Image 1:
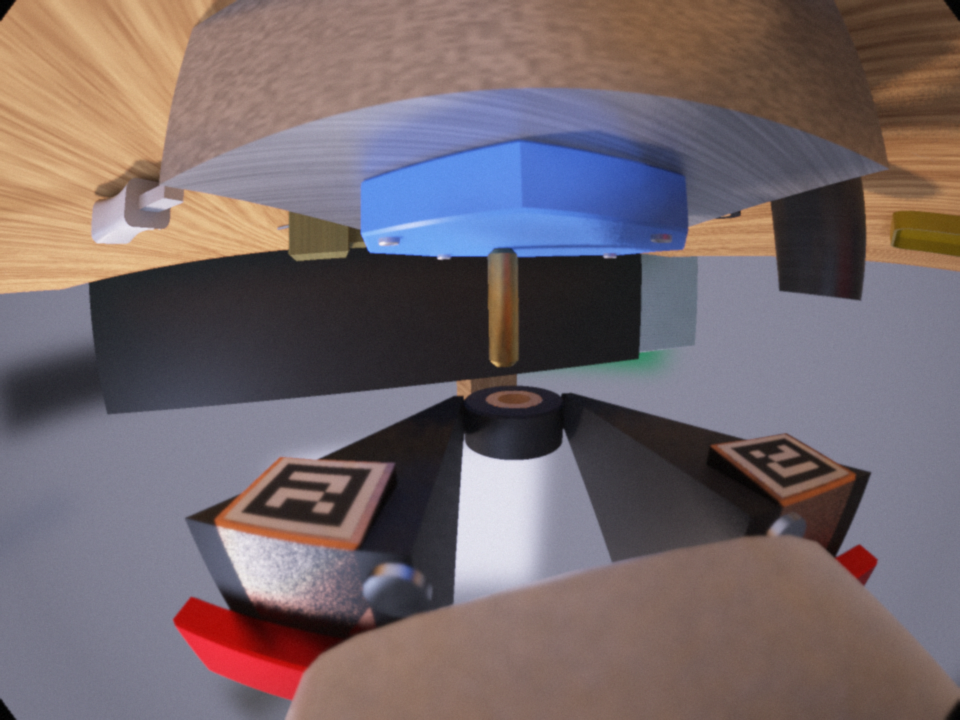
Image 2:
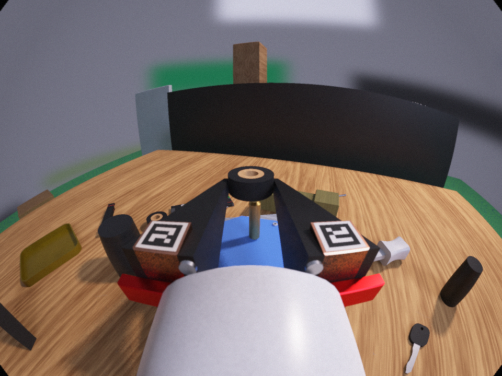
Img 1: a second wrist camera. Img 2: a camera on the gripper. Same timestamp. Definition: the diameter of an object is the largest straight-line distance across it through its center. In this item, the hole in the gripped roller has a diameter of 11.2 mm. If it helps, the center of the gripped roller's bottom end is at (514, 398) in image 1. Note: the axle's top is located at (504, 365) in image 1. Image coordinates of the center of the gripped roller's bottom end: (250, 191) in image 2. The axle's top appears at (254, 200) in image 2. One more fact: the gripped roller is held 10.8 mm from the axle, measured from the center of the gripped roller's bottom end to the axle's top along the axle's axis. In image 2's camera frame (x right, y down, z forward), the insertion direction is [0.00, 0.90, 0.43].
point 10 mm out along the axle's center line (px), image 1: (504, 393)
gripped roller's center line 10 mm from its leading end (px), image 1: (513, 426)
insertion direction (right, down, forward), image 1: [-0.02, -0.98, -0.21]
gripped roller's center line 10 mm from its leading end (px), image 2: (250, 179)
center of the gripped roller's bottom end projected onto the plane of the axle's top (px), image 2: (250, 203)
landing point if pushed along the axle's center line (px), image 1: (514, 367)
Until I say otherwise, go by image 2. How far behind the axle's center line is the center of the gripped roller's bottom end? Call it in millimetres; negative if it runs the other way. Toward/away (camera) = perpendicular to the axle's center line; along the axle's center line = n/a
-4.0
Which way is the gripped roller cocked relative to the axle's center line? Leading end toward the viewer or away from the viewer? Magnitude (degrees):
0°
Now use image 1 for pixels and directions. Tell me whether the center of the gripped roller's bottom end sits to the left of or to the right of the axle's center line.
right
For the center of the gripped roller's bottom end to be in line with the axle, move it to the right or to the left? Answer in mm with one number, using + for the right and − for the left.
-3.3
